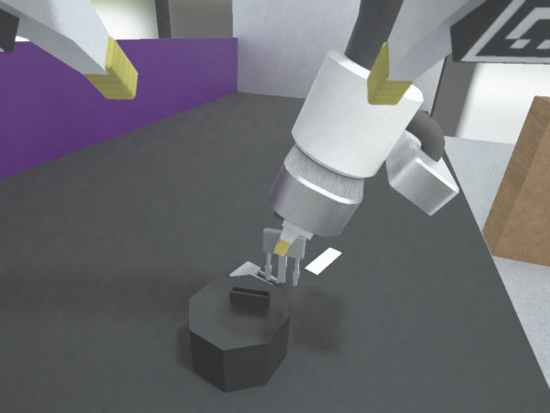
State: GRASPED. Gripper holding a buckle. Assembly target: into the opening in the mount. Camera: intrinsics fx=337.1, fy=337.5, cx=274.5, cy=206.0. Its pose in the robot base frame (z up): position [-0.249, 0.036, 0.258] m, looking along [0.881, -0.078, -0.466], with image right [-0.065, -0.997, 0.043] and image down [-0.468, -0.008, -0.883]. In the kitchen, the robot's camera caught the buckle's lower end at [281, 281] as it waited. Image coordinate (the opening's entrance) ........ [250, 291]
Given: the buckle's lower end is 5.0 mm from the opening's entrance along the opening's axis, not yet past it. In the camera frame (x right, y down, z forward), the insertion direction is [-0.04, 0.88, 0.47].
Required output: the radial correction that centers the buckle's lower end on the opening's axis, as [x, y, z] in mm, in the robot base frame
[-6.5, 26.7, 0.0]

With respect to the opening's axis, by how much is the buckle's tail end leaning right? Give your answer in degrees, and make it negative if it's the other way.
0

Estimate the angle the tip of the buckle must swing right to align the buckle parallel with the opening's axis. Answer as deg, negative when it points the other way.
0

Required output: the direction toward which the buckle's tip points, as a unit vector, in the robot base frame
[0.00, 0.00, -1.00]

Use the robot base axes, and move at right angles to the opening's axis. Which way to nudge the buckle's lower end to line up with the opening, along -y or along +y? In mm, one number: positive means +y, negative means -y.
26.7

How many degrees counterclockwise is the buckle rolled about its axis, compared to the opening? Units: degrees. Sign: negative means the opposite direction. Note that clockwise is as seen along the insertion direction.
-6

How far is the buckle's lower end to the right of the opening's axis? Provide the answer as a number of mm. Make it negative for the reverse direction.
26.2

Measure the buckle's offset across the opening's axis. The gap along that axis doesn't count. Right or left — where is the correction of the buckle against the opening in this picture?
Left

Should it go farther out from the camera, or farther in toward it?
Farther in toward the camera, 8.3 mm.

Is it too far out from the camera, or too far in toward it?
Too far out from the camera, 8.3 mm.

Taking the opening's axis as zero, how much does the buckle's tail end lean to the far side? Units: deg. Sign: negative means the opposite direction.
0

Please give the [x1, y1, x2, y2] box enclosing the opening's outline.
[231, 286, 268, 296]

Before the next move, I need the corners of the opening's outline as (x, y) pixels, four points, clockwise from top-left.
[233, 286], [268, 292], [267, 296], [231, 290]

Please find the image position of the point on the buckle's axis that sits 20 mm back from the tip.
[282, 262]

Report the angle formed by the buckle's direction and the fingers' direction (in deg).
21 degrees

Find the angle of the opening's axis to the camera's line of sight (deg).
48 degrees

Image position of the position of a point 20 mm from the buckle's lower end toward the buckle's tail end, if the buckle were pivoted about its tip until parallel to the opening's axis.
[282, 262]

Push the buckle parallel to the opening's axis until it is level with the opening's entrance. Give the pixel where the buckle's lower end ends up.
[281, 285]

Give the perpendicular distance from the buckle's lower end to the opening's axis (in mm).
27.4 mm
